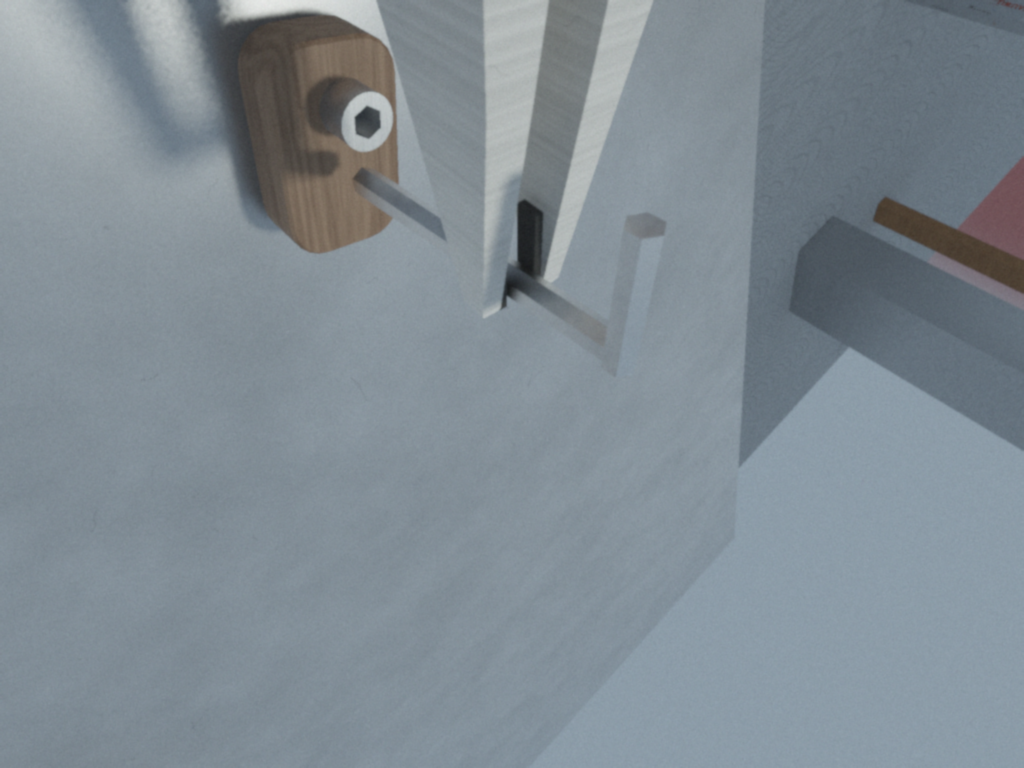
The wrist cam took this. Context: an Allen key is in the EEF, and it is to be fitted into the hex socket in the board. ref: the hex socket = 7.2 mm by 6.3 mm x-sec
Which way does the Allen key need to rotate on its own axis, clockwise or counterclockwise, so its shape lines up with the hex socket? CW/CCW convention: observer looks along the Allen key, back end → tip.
clockwise
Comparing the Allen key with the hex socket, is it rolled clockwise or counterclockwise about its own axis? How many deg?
7 deg counterclockwise
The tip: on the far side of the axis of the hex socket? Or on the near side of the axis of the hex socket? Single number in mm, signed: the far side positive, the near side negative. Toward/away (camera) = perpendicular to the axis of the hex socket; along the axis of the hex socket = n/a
6.6
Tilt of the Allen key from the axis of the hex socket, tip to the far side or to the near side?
near side
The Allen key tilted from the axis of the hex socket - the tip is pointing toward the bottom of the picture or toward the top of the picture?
down
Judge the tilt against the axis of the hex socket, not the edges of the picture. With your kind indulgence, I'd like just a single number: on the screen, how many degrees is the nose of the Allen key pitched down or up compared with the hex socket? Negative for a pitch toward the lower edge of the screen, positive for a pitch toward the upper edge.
-3°
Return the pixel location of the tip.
(363, 179)
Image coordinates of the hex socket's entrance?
(367, 122)
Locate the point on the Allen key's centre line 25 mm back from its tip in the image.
(437, 229)
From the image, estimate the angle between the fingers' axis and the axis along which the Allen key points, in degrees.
90
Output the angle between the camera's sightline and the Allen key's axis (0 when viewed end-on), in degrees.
43
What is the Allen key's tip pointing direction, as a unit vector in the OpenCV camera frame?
[-0.70, -0.54, 0.46]
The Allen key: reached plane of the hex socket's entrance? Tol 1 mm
yes
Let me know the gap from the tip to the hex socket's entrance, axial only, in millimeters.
0.3
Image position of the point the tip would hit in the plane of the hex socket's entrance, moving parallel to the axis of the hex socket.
(362, 178)
